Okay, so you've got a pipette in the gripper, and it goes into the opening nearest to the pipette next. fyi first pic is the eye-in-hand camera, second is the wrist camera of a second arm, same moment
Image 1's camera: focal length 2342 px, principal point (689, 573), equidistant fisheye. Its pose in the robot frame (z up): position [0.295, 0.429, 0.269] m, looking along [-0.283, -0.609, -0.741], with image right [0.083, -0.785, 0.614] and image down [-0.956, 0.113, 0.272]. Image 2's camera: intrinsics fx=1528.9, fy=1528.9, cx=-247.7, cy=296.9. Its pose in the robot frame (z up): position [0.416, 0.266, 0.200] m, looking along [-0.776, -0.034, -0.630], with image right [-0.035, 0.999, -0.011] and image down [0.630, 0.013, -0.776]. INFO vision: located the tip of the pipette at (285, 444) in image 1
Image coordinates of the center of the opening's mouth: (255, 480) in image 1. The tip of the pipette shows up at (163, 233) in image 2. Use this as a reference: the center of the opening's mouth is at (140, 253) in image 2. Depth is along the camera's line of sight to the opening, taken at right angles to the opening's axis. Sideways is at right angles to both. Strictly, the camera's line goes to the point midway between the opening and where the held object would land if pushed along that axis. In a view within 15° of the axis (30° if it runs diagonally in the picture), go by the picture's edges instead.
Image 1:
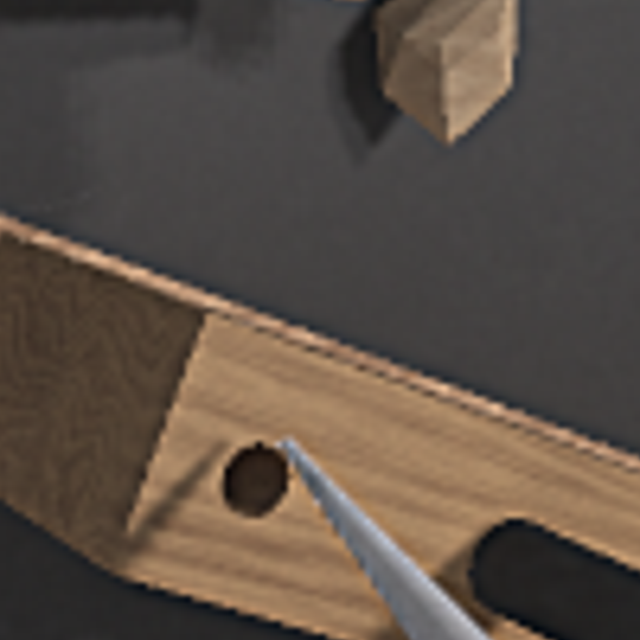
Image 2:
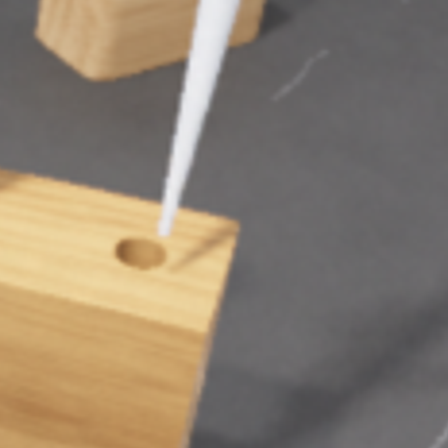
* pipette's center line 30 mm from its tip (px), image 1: (406, 590)
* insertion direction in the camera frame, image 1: [-0.61, -0.27, 0.74]
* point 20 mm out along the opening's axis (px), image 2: (161, 140)
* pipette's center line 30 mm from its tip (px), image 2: (212, 30)
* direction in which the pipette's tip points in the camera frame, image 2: [-0.10, 0.89, 0.45]
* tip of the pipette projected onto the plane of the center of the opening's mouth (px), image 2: (155, 278)
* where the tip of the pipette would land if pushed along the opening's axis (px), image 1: (247, 425)

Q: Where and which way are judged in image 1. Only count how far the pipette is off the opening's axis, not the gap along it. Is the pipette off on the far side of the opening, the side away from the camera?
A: No

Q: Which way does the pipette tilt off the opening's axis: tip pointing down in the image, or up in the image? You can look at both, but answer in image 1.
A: up

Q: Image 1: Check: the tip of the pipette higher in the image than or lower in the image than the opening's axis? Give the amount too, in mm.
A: higher, 4.7 mm

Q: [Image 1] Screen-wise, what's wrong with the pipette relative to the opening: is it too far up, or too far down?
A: It's too far up on the screen.

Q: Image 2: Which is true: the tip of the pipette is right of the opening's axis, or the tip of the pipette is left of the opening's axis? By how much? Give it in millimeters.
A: right, 2.7 mm

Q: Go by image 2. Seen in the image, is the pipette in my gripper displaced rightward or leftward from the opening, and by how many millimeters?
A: Rightward, 2.7 mm
